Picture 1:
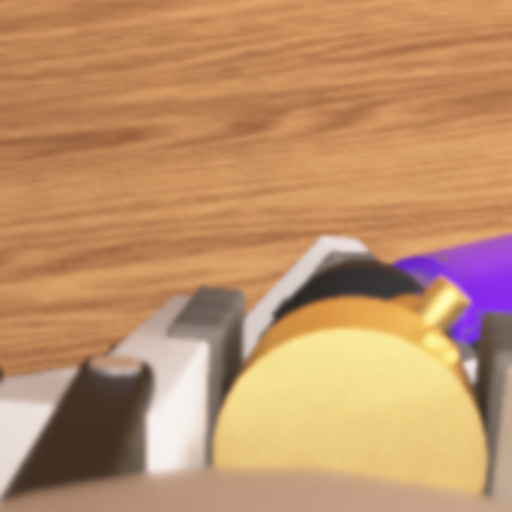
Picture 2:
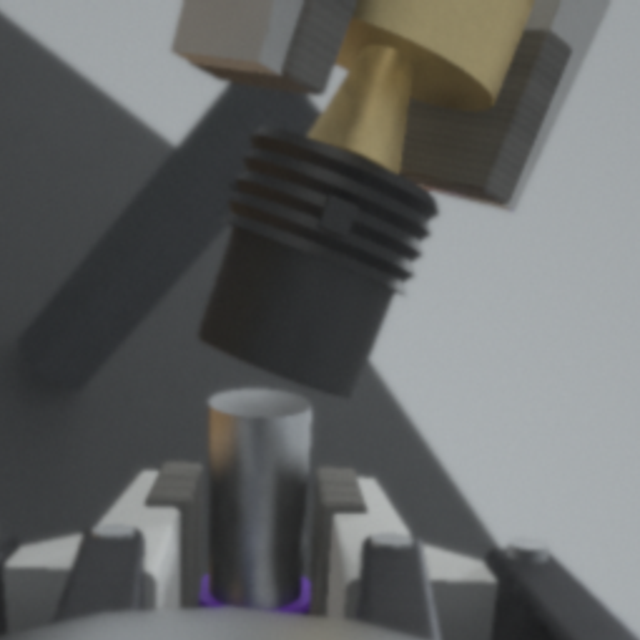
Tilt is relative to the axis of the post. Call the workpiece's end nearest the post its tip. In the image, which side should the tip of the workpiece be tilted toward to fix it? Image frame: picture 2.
Right
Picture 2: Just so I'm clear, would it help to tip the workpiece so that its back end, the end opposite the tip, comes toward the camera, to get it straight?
Yes
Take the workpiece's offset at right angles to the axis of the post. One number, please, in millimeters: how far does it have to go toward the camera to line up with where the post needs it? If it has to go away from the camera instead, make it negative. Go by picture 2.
+2.1 mm
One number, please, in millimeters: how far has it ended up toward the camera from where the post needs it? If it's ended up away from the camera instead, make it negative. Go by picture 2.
-2.1 mm
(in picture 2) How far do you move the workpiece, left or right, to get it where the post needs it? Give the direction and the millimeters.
2.1 mm left
